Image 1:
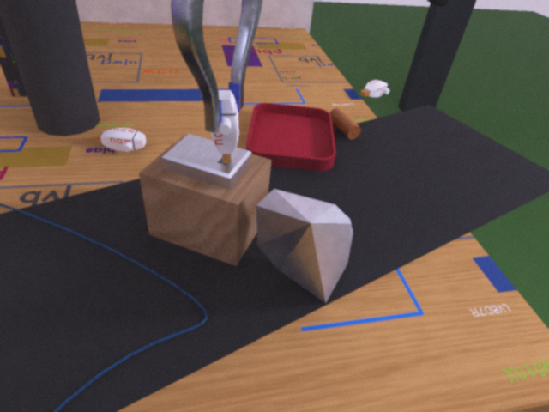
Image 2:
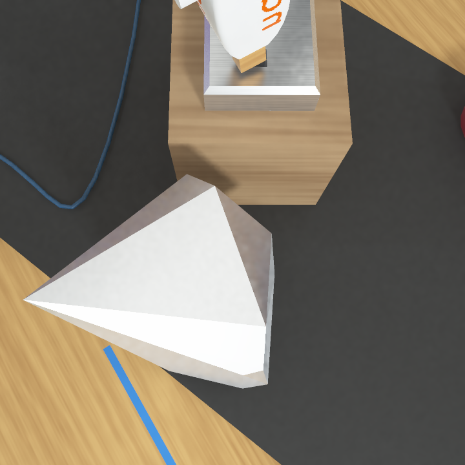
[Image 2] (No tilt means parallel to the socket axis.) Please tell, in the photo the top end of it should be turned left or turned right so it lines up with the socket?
right

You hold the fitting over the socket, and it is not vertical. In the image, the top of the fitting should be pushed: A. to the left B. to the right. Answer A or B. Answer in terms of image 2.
B

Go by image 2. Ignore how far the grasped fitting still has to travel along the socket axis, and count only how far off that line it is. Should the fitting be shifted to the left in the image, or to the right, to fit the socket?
It should be shifted to the right.

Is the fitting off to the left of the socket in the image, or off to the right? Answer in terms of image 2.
It's off to the left.

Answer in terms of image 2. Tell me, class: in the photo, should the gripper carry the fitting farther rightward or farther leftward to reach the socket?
It should carry it farther rightward.

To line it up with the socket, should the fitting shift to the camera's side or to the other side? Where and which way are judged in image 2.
the other side

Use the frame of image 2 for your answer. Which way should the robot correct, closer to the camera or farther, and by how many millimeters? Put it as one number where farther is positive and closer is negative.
+2 mm

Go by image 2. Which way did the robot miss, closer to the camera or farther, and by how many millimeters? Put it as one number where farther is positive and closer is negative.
-2 mm

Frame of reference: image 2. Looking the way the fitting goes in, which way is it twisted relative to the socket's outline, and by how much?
Counterclockwise, 27°

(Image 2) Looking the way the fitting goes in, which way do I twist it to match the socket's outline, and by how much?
Clockwise, 27°

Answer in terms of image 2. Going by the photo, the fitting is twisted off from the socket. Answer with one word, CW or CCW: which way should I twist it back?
CW

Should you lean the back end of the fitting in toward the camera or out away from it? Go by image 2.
away

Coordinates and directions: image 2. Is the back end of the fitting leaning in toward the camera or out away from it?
toward

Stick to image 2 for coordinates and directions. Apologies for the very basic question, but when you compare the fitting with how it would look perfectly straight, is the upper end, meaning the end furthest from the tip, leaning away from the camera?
No

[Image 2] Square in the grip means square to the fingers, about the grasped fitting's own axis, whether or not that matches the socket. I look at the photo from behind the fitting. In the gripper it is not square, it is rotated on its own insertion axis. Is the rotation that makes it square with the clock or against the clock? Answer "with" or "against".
with
